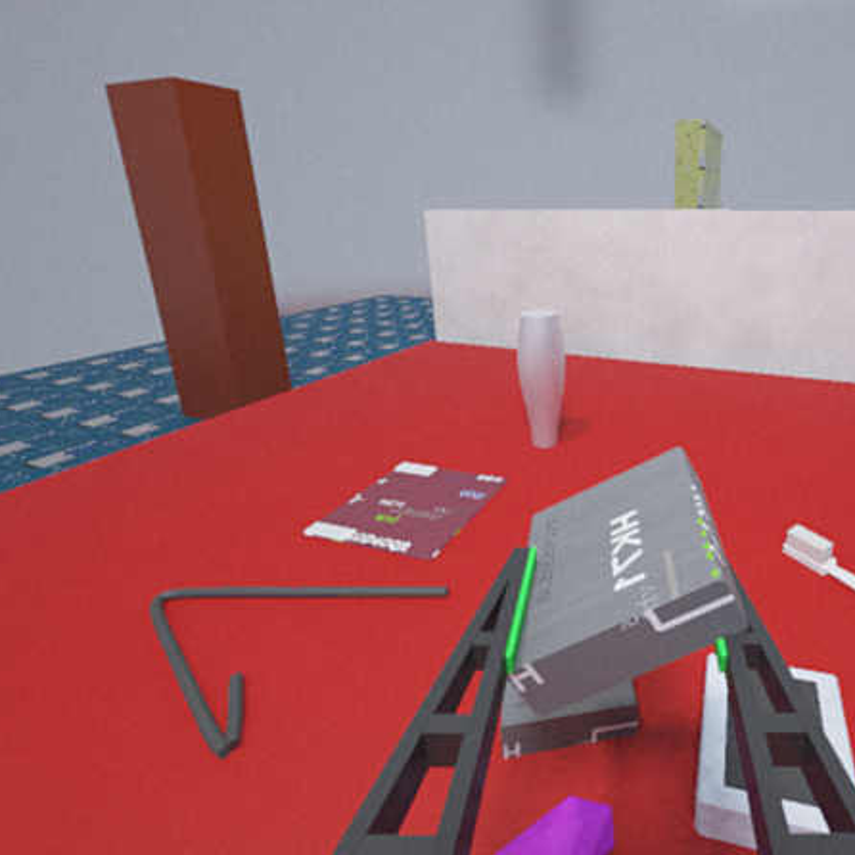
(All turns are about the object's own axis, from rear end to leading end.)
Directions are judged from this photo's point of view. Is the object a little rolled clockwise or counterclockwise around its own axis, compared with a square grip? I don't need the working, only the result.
Counterclockwise
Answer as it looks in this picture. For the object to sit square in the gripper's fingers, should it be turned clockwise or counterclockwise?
Clockwise
